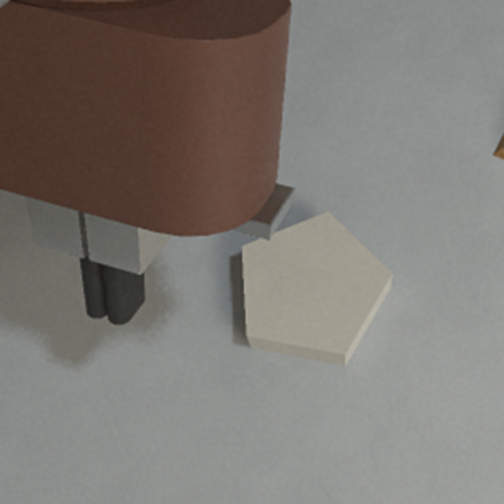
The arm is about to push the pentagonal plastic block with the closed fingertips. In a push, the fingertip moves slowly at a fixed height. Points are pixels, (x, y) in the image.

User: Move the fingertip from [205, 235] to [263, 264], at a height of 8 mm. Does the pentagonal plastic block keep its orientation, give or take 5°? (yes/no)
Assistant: yes
